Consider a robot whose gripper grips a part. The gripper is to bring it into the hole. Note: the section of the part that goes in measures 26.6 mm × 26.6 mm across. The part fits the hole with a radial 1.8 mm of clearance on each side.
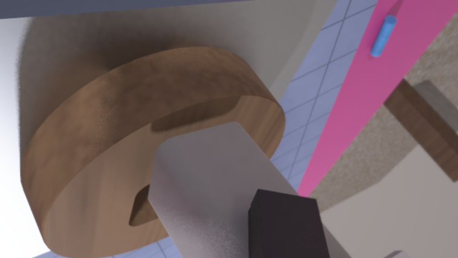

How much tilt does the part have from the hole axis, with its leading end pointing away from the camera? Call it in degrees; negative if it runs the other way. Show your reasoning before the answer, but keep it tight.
Leading end at (194, 163)
20 mm back along its center line: (232, 217)
If it were straight, that would be at (230, 222)
The difference has a component of 2.6 px nearer to the camera
At about 1.04 px/mm, that's 2.6 / 1.04 = 2.5 mm
Its back end leans asin(2.5 / 20) = 7° that way, so its leading end points further from the camera
Answer: 7
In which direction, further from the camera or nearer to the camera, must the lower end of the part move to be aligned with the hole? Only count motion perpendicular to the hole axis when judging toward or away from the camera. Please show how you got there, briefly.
Leading end at (194, 163), hole at (171, 196)
Gap along the axis ≈ 8.0 mm
Pushed straight in, it lands at (181, 142)
Its miss has a component of 41.5 px nearer to the camera
Scale that way ≈ 1.31 px/mm
Offset = 41.5 / 1.31 = 31.7 mm
Answer: further
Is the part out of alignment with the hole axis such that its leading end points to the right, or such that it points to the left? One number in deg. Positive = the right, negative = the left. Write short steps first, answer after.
Leading end at (194, 163)
20 mm back along its center line: (232, 217)
If it were straight, that would be at (230, 222)
The difference has a component of 3.7 px to the right
At about 3.85 px/mm, that's 3.7 / 3.85 = 1.0 mm
Its back end leans asin(1.0 / 20) = 3° that way, so its leading end points to the left
Answer: -3
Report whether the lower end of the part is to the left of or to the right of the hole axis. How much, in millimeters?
11.4 mm right
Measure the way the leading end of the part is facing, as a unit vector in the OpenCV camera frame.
[-0.54, -0.70, 0.48]
